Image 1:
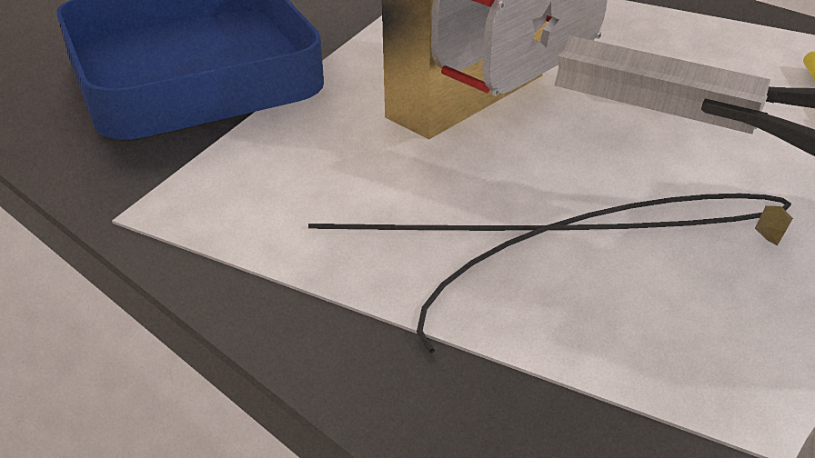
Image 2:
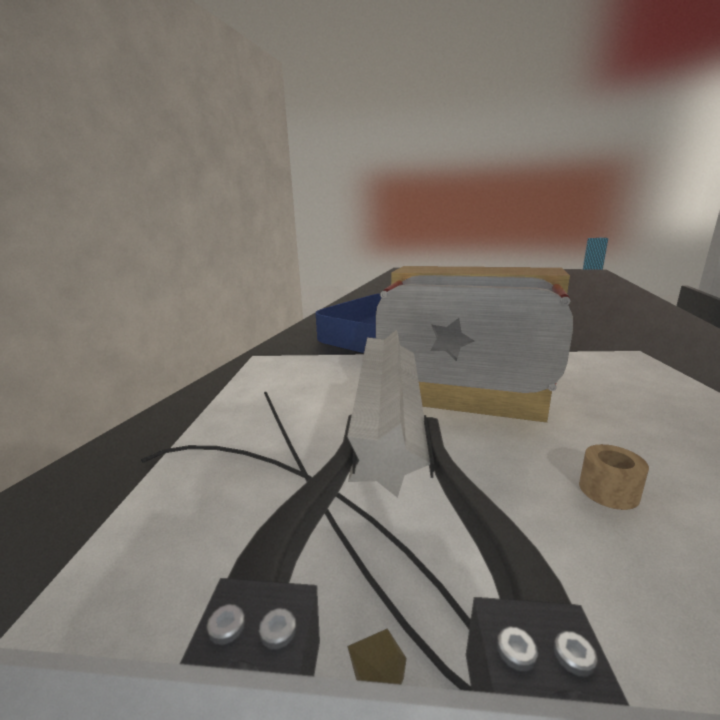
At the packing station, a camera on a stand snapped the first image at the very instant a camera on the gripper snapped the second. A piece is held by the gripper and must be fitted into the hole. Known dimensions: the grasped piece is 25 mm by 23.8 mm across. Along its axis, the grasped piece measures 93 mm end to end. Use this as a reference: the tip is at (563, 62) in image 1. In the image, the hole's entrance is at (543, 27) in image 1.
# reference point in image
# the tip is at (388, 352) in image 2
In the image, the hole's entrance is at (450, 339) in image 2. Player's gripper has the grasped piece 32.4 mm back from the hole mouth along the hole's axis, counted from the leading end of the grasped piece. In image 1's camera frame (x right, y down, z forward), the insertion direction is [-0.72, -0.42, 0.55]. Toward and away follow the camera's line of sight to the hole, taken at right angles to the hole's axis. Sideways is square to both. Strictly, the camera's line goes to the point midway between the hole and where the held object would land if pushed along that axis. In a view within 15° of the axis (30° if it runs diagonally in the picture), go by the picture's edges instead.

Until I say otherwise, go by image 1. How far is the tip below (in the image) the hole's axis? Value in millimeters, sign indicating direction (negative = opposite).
12.6
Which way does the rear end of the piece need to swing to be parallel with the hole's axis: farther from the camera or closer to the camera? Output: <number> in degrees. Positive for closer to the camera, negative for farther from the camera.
13
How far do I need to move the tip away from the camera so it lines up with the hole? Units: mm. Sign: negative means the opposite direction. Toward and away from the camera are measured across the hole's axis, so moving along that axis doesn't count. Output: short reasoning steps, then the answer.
Image 1: tip at (563, 62), hole at (543, 27)
Image 2: tip at (388, 352), hole at (450, 339)
Let g be the gap along the axis, d the offset away from image 1's camera, and s the offset downward in image 1
s ≈ 12.6 mm
In image 1 it looks 15.1 mm out along the axis: 0.86 g + 0.52 d - 0.01 s = 15.1
In image 2 it looks -26.1 mm across the axis (right is positive): 0.98 d - 0.2 s = -26.1
Solving: g = 32.3 mm, d = -24.1 mm
Final answer: 24.1
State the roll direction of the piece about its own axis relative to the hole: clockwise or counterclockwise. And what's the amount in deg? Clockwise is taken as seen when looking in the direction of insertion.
clockwise, 2°
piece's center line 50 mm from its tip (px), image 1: (666, 86)
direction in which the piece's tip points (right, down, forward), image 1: [-0.87, -0.29, 0.39]
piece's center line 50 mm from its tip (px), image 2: (386, 395)
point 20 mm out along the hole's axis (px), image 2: (445, 350)
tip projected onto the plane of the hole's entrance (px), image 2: (402, 334)
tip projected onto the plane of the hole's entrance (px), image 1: (511, 42)
